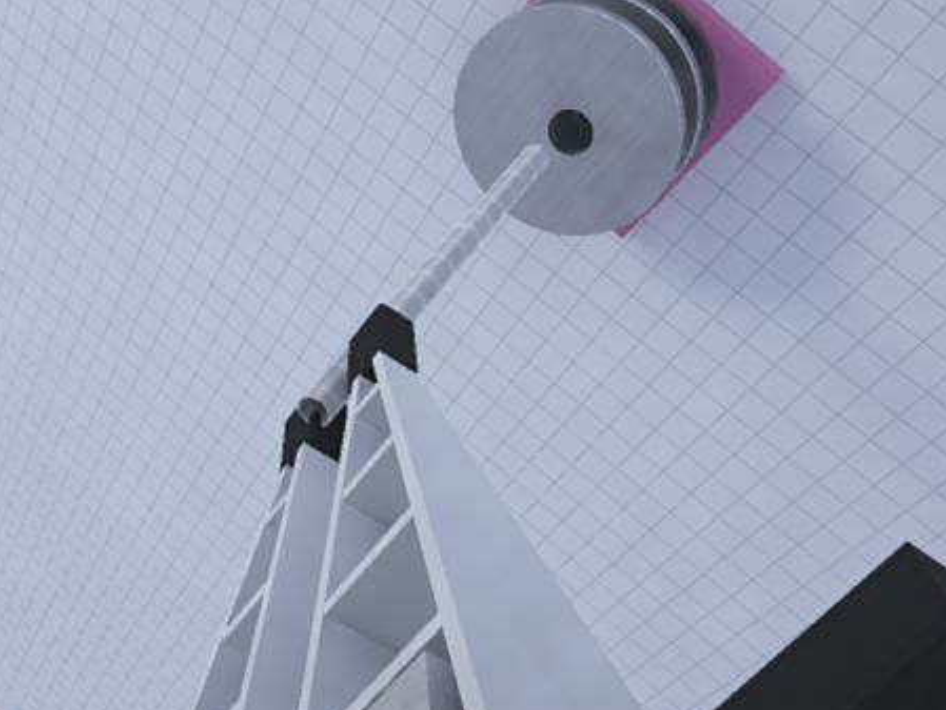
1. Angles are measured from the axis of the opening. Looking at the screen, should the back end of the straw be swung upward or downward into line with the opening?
upward

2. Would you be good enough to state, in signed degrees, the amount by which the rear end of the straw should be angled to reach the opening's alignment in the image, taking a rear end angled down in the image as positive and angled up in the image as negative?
-4°

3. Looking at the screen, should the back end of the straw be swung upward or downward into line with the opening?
upward

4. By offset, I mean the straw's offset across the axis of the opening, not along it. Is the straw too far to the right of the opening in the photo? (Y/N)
N

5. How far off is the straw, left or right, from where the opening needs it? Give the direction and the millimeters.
3 mm left

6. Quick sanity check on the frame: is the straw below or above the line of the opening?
Below

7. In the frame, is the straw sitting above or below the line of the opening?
Below

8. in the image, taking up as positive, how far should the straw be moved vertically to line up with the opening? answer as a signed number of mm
+3 mm

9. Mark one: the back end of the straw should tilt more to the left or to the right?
left

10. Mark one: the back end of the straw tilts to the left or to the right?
right

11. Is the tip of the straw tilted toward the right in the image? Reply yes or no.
no
